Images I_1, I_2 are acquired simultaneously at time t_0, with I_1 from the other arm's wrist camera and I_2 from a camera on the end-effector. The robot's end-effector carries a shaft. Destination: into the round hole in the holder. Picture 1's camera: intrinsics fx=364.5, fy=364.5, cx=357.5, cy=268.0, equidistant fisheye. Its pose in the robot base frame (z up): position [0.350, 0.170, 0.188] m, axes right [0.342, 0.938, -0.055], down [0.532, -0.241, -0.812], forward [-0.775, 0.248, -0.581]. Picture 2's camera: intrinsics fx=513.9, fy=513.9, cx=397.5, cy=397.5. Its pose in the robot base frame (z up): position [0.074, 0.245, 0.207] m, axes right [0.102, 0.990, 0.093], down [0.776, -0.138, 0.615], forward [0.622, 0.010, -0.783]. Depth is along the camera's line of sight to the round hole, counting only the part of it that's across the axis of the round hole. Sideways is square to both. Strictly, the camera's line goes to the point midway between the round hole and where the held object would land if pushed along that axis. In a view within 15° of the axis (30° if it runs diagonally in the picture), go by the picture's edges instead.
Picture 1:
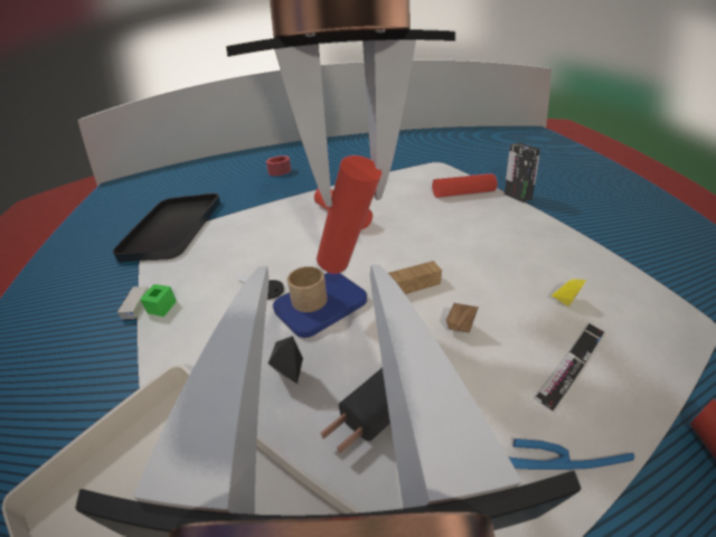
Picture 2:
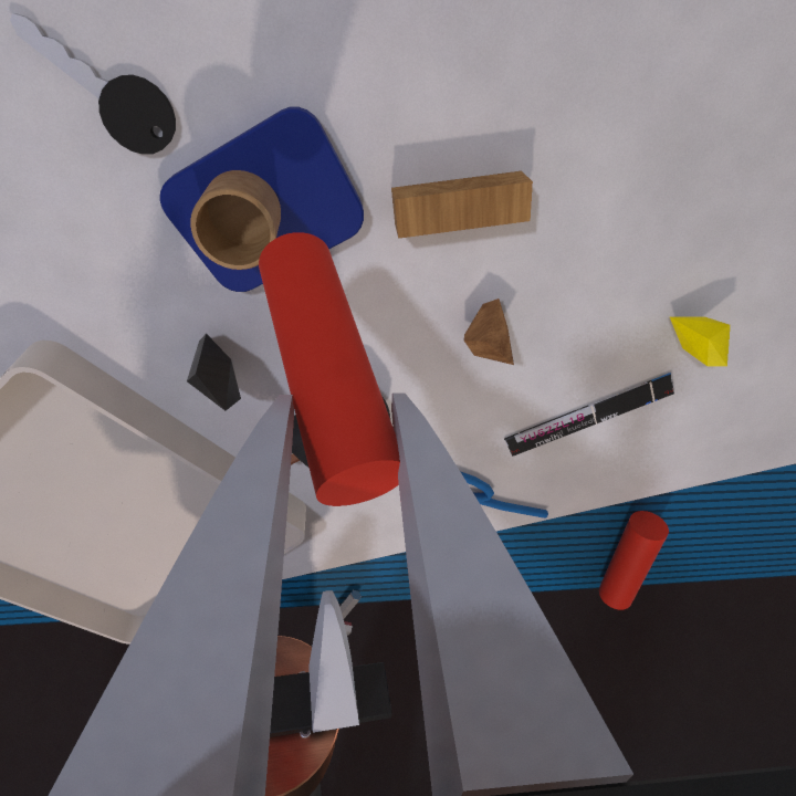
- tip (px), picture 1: (332, 260)
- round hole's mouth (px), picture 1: (305, 276)
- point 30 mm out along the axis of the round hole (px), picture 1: (299, 242)
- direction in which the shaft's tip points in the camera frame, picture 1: [-0.24, 0.61, 0.76]
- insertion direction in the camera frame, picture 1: [0.05, 0.81, 0.58]
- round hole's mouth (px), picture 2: (233, 231)
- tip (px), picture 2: (295, 262)
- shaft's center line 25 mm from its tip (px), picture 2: (312, 317)
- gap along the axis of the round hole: 13.9 mm
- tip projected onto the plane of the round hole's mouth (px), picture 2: (297, 246)
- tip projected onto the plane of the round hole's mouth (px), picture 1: (334, 275)
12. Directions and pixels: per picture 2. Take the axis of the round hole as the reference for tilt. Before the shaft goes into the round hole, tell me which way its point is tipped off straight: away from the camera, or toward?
Toward
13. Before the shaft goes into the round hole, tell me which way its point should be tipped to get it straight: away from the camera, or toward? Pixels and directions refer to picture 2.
Away
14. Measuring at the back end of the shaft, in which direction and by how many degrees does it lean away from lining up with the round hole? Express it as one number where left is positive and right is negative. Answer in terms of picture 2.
-19°
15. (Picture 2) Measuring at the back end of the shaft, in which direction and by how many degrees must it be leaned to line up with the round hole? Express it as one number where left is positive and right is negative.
+19°
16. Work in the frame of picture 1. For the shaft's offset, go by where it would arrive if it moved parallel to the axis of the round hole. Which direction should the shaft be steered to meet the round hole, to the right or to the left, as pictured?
It should be steered to the left.
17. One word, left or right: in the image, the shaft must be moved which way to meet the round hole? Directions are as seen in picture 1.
left
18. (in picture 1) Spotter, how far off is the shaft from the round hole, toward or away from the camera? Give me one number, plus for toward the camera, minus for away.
+4.2 mm
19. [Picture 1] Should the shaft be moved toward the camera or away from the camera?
away from the camera
